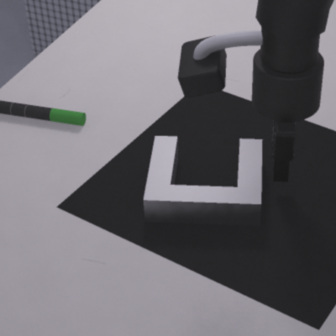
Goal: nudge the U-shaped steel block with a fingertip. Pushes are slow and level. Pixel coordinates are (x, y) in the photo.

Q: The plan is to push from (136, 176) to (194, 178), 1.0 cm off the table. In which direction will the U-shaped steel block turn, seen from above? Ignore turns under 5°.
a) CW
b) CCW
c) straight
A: a
